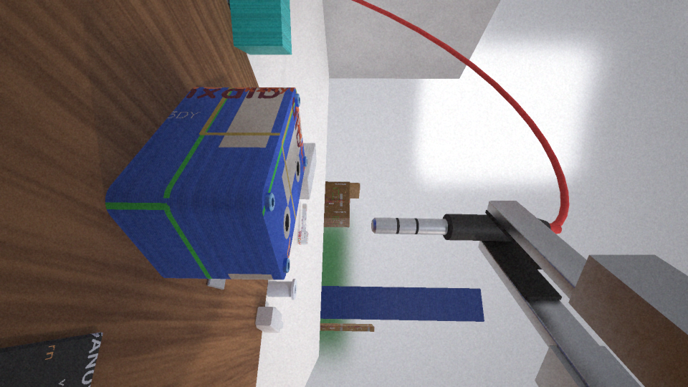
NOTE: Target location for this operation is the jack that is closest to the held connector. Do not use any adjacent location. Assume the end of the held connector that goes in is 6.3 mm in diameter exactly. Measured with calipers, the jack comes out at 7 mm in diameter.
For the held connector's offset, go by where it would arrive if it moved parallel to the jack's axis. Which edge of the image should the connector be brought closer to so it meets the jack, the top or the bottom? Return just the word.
top
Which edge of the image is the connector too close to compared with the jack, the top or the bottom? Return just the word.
bottom
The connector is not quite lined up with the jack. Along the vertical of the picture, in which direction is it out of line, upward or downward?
Downward
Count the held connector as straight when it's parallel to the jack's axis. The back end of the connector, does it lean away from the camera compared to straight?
Yes
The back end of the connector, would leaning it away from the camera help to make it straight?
No
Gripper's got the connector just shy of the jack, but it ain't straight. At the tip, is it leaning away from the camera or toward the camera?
Toward
